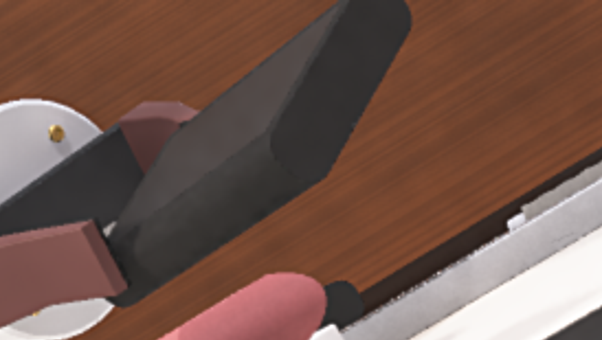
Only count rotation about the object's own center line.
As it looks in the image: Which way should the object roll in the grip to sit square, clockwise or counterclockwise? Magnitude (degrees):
clockwise, 19°
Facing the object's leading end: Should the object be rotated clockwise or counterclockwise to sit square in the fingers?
clockwise
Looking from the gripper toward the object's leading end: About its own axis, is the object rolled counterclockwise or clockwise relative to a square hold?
clockwise
